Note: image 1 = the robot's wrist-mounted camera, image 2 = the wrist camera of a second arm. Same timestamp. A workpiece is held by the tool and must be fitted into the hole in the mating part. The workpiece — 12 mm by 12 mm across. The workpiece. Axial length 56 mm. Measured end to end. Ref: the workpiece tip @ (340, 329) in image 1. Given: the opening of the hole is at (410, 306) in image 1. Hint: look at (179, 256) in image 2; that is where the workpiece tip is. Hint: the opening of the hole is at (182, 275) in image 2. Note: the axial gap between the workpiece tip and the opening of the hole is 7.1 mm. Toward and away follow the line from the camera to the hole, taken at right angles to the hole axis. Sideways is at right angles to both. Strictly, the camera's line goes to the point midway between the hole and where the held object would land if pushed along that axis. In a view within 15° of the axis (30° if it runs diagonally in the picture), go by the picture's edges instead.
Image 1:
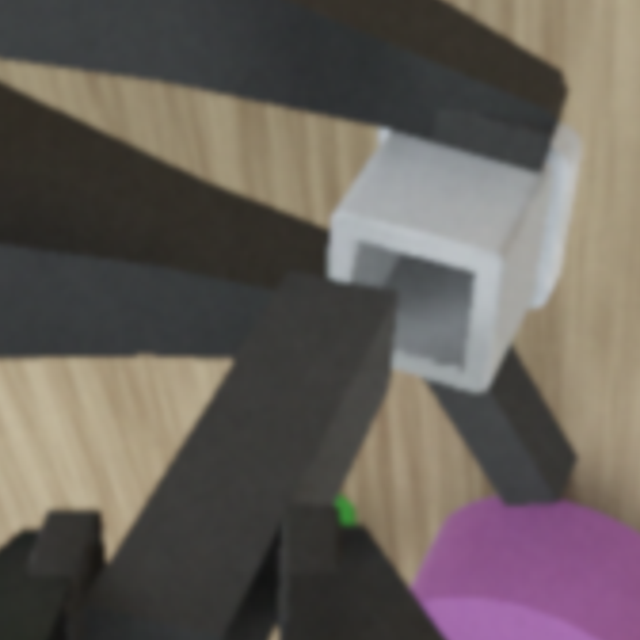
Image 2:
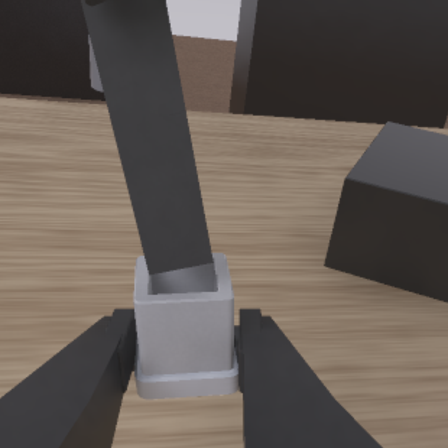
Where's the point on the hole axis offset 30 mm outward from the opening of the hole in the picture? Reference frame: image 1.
(304, 487)
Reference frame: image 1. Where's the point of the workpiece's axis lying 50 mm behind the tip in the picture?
(178, 628)
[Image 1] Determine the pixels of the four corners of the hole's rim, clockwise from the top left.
(355, 240), (475, 273), (462, 370), (350, 338)
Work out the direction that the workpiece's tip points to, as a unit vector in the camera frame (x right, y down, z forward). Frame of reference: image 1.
[0.30, -0.64, 0.71]
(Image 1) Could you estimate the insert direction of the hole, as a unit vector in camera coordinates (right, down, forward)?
[0.39, -0.71, 0.58]
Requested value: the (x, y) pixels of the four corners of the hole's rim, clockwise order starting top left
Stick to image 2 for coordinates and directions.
(149, 261), (213, 258), (218, 290), (148, 294)
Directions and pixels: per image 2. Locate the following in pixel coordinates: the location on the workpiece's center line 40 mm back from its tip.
(128, 20)
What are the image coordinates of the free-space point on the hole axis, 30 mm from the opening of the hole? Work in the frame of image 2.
(174, 125)
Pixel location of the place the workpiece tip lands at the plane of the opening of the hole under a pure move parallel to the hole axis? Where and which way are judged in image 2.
(181, 288)
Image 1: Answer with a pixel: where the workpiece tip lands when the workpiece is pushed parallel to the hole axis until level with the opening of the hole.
(364, 290)
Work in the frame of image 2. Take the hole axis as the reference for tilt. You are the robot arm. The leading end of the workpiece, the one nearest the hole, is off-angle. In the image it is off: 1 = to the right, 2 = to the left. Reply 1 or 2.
1
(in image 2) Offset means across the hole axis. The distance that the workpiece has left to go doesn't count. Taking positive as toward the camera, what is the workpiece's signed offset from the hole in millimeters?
+5 mm
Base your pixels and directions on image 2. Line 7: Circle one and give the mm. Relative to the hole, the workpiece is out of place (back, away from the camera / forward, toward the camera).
Forward, toward the camera, 5 mm
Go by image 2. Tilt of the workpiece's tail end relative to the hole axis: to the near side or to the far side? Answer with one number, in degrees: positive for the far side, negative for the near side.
+6
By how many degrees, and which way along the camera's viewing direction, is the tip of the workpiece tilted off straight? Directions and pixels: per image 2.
6° toward the camera
